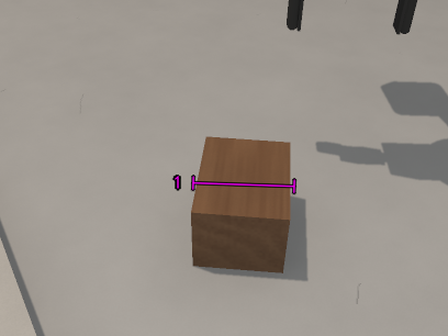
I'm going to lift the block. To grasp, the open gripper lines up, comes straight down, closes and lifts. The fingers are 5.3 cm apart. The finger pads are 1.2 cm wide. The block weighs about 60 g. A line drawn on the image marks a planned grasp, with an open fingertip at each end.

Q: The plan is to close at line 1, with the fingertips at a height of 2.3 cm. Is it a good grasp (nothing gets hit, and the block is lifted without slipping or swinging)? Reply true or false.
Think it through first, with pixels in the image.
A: Open fingertips: [193, 182] and [294, 186]
Way in: clear.
The fingers overlap it by 1.4 cm from their tips.
Width at the pads: 4.5 cm
Once gripped, the pads press on it head-on.
Weight: about 60 g
Center of mass: [243, 202], 0.8 cm horizontally from the middle of where it's gripped
The pads can hold that.
Answer: true
